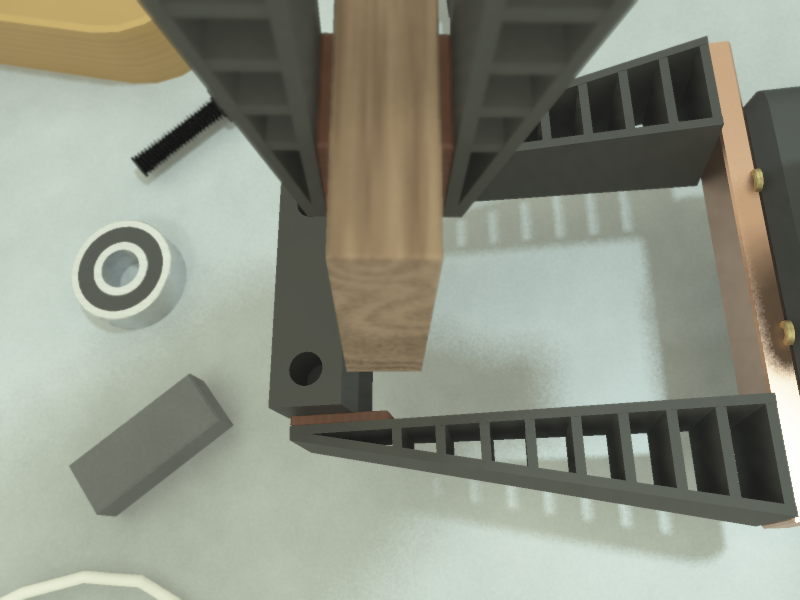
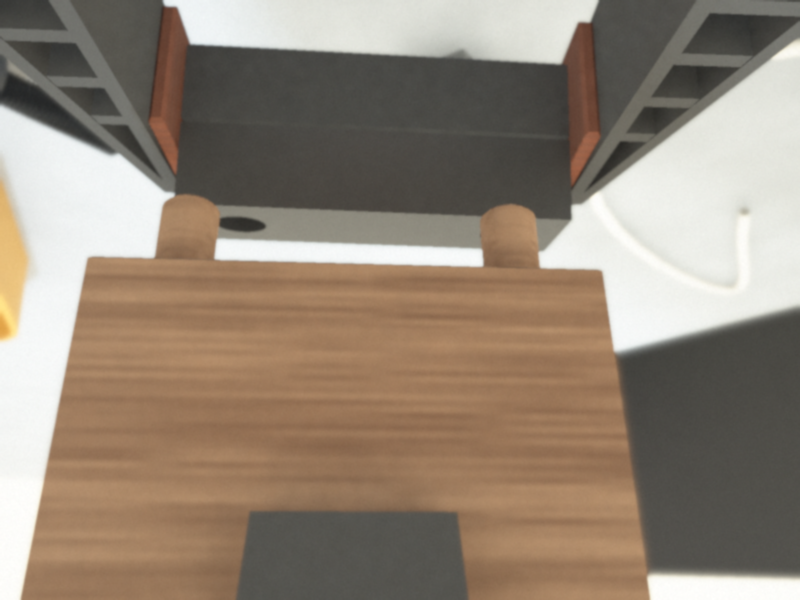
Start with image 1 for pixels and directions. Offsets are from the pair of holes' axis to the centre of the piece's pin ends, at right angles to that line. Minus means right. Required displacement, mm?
18 mm
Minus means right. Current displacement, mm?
-18 mm
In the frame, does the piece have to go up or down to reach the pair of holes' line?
It has to go down in the frame.
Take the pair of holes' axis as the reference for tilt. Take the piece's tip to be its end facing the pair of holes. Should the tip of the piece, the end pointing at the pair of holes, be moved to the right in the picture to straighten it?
Yes
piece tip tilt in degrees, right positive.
-15
